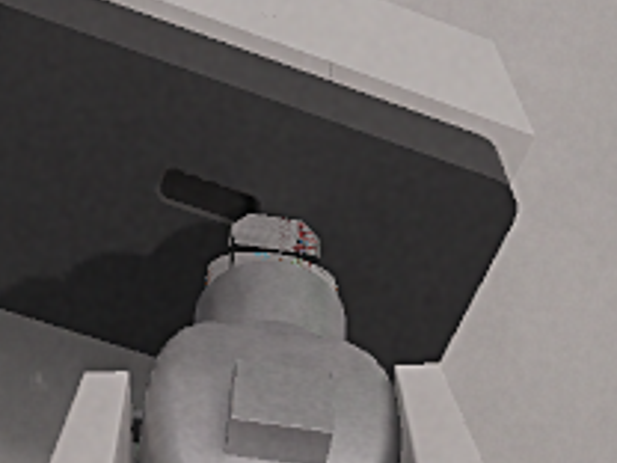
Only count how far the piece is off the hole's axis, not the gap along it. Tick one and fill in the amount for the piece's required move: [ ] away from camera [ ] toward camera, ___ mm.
Toward camera, 2.7 mm
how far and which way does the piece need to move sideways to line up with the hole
9.7 mm left
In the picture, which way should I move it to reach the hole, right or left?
left
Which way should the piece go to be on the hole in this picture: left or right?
left
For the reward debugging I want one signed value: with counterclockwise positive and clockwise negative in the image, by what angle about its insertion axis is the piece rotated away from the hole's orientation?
11°
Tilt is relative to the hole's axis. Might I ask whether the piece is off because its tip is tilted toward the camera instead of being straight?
Yes
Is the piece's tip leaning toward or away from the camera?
It's leaning toward the camera.
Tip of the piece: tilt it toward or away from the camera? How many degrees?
Away, 3°
